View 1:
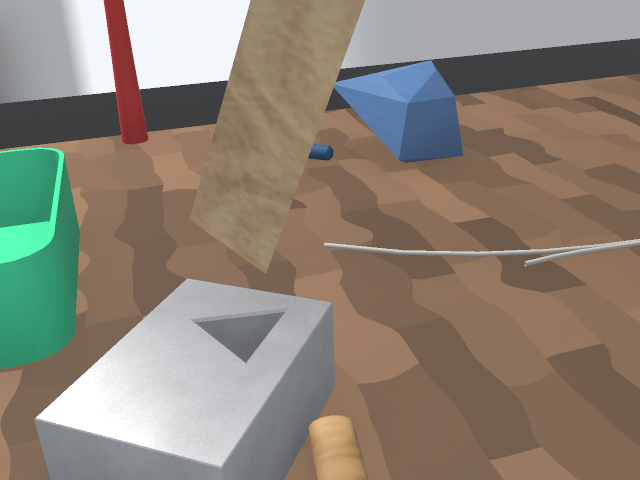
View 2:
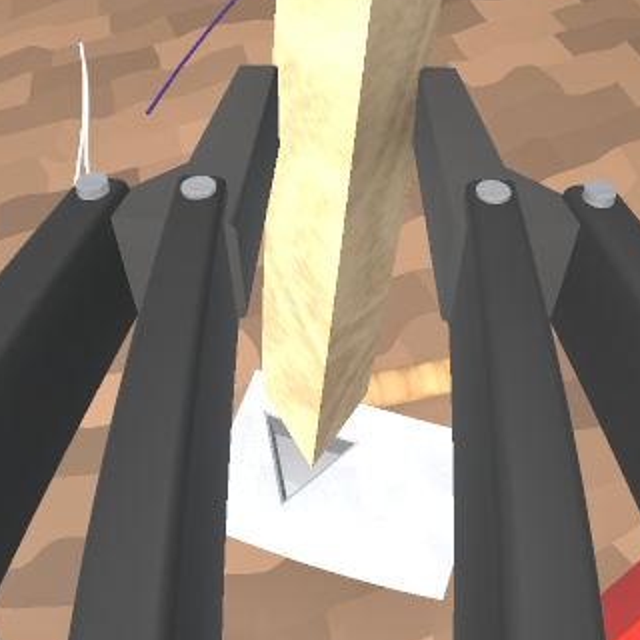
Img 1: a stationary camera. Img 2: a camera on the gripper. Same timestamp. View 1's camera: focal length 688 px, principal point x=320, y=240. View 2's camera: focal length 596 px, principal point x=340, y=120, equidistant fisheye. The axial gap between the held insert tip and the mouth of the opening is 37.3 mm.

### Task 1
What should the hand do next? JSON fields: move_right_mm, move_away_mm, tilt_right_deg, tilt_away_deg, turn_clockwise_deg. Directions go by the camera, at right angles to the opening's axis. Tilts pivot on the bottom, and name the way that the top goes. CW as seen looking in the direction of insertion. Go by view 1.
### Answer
{"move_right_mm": -3.8, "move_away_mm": 5.5, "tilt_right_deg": -20, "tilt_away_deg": 9, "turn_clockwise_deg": 17}
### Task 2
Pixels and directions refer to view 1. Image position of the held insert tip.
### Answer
x=245, y=237
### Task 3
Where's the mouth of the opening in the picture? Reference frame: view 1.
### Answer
x=241, y=328
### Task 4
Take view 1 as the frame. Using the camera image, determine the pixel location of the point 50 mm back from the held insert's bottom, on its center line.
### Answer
x=293, y=93
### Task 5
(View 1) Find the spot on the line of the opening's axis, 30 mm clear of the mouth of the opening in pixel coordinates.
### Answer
x=234, y=251
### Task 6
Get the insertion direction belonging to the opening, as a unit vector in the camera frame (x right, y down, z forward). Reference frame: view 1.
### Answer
[0.03, 0.90, 0.44]
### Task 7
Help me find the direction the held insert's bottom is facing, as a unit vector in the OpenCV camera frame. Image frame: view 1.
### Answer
[-0.32, 0.81, 0.50]
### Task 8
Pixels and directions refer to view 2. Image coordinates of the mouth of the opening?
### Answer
x=301, y=452
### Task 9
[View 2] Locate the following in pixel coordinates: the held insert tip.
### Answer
x=313, y=414
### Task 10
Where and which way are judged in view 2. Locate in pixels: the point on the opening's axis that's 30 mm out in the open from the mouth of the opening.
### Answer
x=297, y=435
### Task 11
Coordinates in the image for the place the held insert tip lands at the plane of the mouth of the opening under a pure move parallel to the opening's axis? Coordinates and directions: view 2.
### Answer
x=315, y=439
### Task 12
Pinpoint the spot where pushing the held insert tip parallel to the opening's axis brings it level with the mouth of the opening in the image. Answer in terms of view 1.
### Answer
x=253, y=336
